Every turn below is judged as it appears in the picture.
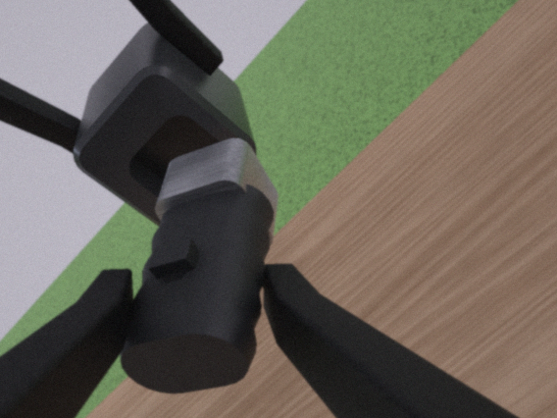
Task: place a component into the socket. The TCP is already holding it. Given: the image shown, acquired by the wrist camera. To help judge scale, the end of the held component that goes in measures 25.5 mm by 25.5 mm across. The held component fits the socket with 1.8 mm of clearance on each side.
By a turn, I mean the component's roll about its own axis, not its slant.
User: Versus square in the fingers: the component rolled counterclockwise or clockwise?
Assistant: Counterclockwise
